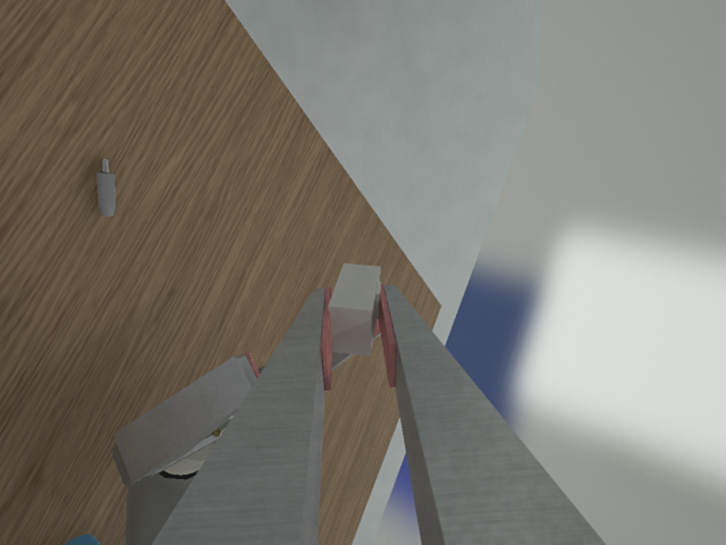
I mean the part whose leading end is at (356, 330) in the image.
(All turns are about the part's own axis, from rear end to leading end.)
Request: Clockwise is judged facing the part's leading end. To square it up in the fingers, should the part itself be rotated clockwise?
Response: Yes
